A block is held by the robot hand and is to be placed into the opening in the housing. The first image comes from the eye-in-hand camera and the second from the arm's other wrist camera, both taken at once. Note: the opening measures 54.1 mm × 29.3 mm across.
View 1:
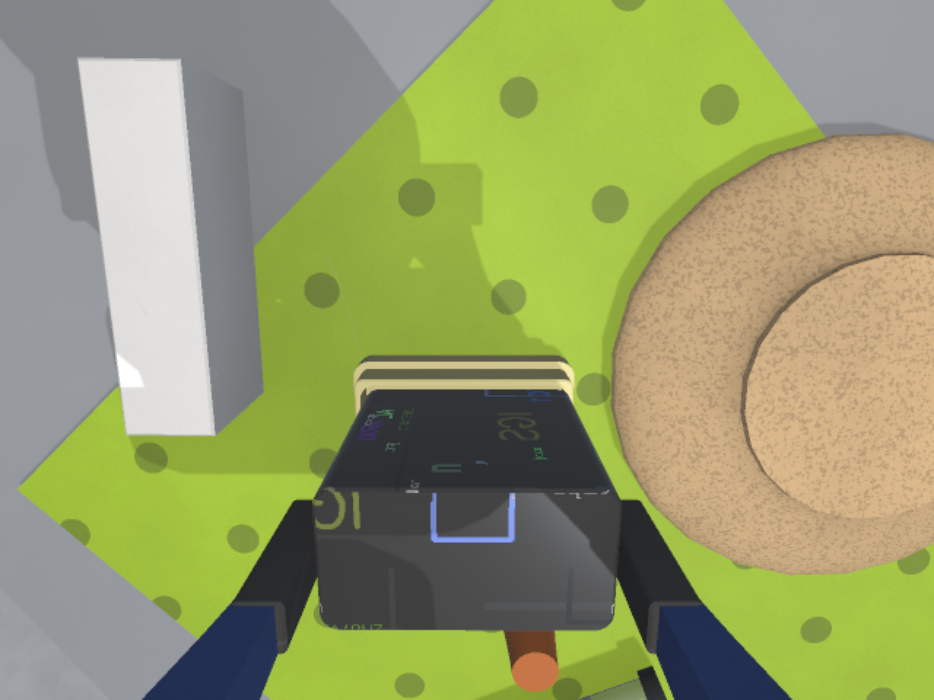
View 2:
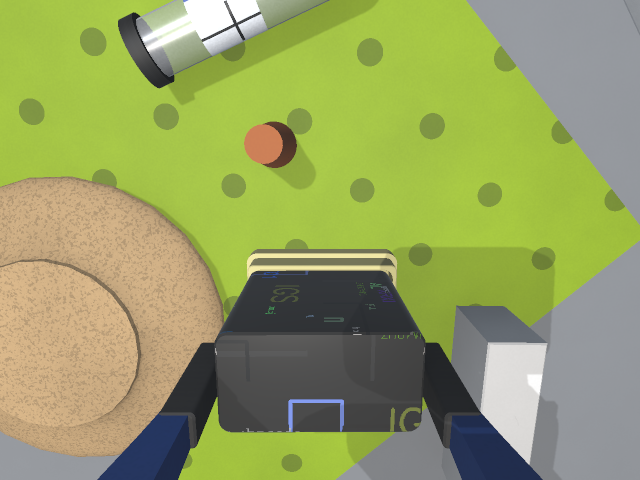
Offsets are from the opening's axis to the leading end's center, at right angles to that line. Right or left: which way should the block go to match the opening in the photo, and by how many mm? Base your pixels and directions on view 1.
Left, 1 mm
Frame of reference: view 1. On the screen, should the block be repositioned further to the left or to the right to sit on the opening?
It should be repositioned further to the left.
